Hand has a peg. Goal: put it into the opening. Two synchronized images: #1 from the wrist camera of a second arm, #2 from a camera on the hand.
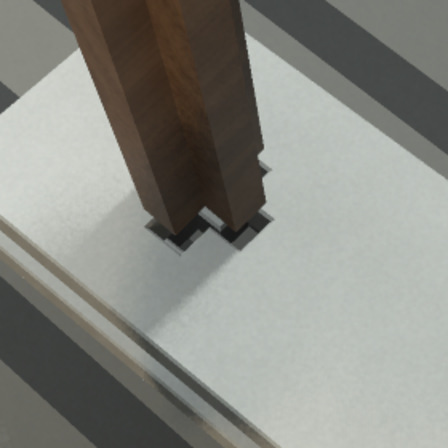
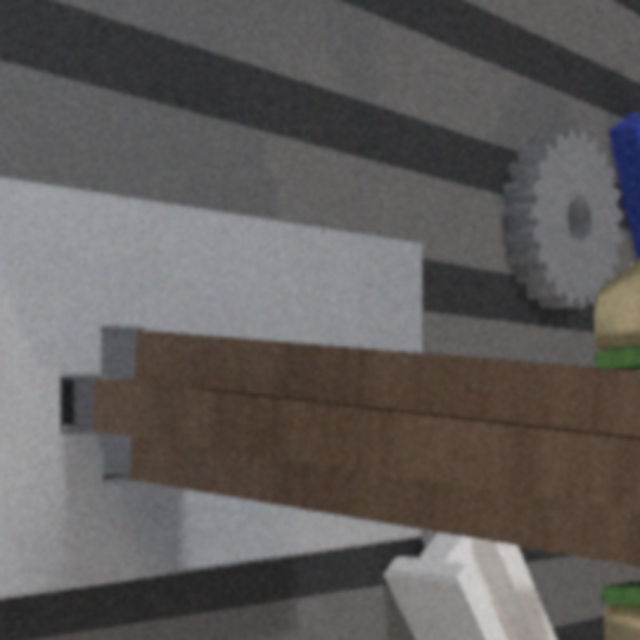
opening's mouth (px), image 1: [208, 198]
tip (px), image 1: [205, 182]
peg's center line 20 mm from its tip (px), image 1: [180, 93]
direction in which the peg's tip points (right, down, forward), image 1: [0.00, 0.26, 0.97]
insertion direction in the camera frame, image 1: [-0.01, 0.33, 0.94]
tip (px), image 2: [146, 404]
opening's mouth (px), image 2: [125, 403]
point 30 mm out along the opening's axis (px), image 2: [317, 409]
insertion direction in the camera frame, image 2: [-0.83, -0.05, 0.56]
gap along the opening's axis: 0.0036 m
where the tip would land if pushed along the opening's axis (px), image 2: [125, 403]
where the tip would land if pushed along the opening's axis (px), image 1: [208, 198]

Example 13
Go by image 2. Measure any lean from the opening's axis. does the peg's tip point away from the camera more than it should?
no

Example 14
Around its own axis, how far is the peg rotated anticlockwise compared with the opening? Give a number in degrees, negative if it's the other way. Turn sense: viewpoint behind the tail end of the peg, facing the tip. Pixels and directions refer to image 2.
-0.8
